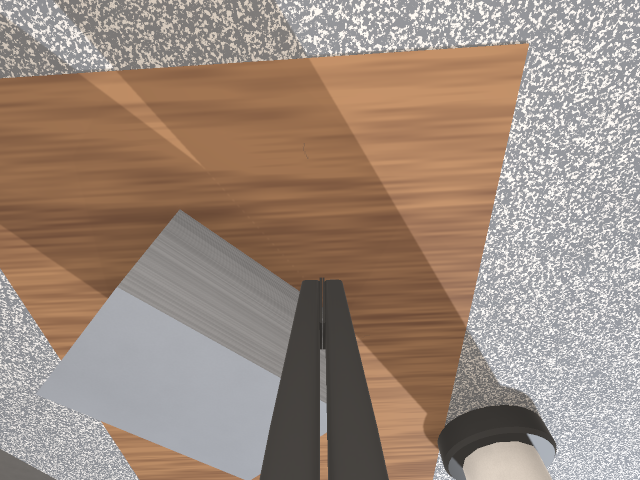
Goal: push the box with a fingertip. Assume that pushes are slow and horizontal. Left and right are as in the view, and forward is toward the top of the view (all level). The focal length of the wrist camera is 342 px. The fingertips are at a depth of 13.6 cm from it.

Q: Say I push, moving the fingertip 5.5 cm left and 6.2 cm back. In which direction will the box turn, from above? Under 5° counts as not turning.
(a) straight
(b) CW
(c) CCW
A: a

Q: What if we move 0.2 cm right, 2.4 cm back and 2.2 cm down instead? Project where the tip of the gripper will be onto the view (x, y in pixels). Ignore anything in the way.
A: (325, 299)

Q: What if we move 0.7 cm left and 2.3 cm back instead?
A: (305, 332)
